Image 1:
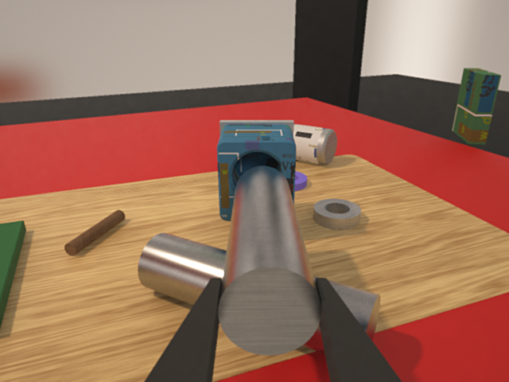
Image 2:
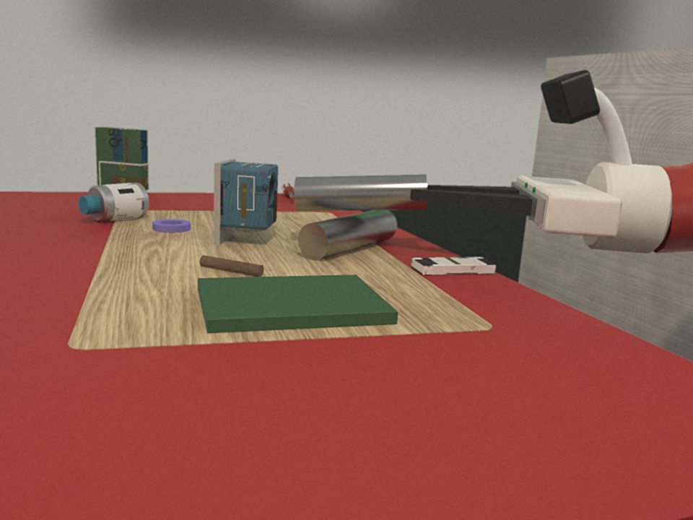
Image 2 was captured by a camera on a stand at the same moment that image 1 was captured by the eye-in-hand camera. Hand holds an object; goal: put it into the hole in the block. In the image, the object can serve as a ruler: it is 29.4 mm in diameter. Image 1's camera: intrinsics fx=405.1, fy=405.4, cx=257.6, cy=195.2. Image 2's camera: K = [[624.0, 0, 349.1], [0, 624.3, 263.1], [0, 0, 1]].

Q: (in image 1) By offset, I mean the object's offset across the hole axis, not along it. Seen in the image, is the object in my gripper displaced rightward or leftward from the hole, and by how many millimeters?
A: Rightward, 2.9 mm
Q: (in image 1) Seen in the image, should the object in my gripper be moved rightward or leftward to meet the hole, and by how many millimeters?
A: Leftward, 2.9 mm
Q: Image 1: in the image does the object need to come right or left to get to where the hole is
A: left
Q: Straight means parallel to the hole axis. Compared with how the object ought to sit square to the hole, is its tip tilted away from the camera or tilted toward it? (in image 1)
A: Away from the camera
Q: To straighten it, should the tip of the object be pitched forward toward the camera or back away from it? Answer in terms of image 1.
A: The tip should be pitched forward toward the camera.
